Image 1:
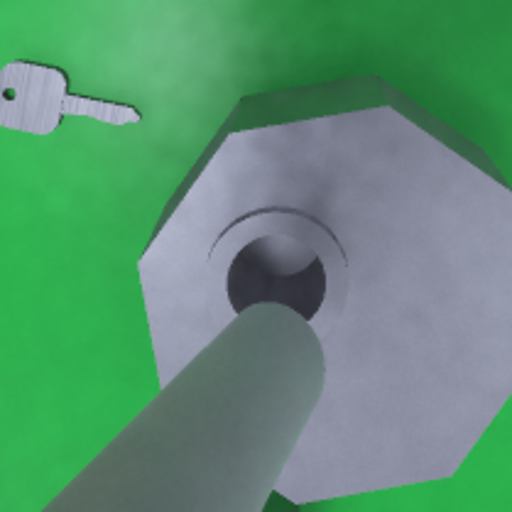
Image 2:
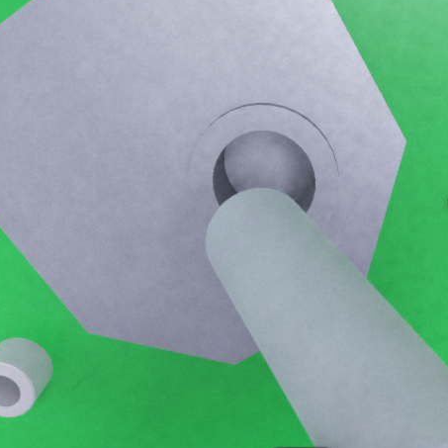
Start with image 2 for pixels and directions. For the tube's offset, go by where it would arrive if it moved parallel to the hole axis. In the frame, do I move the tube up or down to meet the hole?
up
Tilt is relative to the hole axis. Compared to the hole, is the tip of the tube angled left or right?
Left.
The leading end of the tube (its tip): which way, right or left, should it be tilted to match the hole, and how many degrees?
Right, 21°
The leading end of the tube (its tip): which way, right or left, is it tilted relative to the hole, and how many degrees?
Left, 21°
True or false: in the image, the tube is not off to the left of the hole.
True
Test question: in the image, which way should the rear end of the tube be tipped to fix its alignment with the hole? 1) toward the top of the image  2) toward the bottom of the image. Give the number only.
1
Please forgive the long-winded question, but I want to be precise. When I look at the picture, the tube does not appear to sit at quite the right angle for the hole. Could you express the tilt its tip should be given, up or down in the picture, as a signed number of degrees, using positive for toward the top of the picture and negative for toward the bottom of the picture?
-6°
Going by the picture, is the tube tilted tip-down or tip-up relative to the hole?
tip-up
